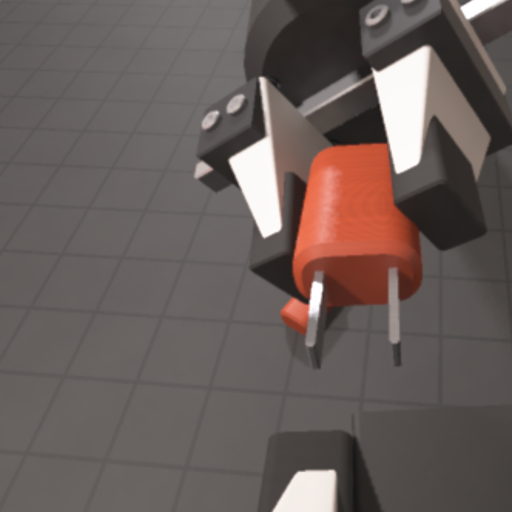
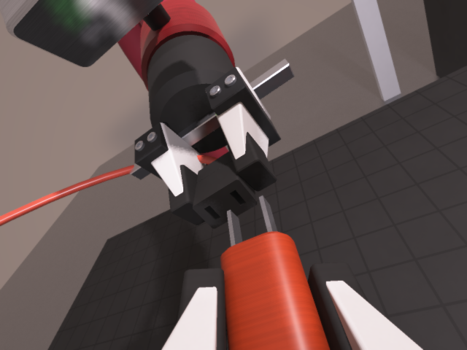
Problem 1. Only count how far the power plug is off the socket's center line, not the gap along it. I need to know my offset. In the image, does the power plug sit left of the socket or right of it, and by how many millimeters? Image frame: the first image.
Left of it, 11 mm

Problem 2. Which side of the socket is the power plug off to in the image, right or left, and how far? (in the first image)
Left, 11 mm

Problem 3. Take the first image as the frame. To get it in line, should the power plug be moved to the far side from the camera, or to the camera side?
To the far side from the camera, 2 mm.

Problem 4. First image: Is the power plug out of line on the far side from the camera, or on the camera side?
On the camera side, 2 mm.

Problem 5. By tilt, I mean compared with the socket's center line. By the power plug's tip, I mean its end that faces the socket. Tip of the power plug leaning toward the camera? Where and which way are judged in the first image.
Yes

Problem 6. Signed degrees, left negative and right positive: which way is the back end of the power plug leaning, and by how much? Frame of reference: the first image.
+3°
